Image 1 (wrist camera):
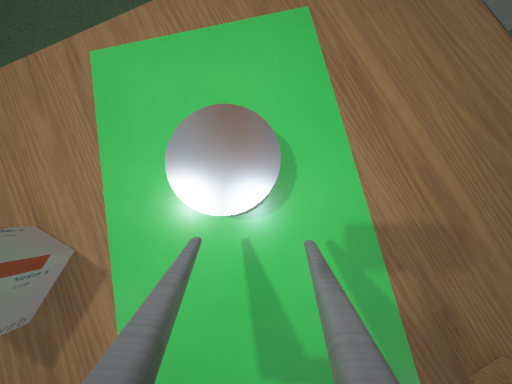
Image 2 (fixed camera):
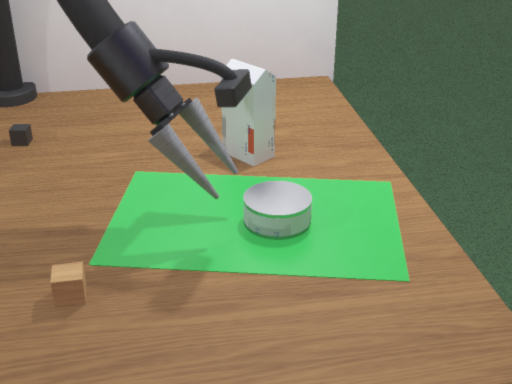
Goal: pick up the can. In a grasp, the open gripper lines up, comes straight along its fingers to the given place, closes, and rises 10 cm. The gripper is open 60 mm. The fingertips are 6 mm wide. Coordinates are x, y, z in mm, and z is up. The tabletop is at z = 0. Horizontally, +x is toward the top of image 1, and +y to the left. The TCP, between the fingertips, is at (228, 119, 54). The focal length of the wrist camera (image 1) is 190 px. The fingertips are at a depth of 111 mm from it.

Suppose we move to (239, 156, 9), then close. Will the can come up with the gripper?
No

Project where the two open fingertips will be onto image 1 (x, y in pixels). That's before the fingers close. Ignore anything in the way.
(174, 219) and (246, 221)

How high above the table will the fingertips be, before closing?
9 mm
